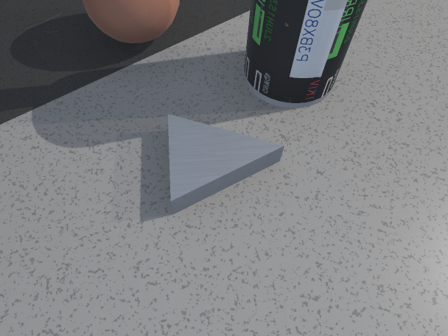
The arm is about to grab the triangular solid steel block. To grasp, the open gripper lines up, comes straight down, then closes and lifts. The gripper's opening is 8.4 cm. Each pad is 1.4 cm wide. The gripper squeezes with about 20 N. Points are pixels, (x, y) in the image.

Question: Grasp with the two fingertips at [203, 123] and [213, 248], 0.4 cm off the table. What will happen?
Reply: It's held firmly, and lifts cleanly.
